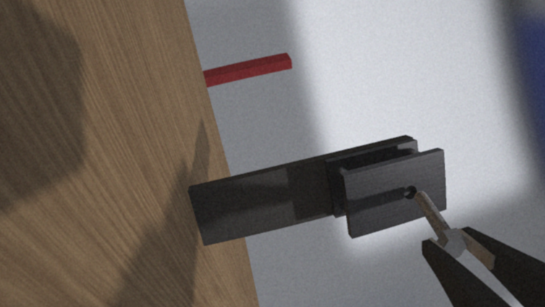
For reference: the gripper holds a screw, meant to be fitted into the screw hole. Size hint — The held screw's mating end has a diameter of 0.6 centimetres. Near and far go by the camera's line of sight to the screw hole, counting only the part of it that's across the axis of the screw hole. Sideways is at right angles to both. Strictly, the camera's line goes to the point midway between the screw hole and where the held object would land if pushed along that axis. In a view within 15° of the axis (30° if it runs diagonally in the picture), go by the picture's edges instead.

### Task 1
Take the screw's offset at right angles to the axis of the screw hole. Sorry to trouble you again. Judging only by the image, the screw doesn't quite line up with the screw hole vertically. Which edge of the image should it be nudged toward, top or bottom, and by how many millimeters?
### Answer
Bottom, 0.8 mm
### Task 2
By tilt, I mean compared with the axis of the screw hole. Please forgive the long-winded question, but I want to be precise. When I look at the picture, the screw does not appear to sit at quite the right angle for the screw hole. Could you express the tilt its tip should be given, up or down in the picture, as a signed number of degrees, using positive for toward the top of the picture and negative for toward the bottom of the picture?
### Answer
-12°
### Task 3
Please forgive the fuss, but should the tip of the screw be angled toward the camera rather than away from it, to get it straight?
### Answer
Yes
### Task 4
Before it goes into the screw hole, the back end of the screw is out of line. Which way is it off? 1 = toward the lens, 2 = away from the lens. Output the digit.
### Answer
1
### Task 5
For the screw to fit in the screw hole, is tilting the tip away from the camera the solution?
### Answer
No
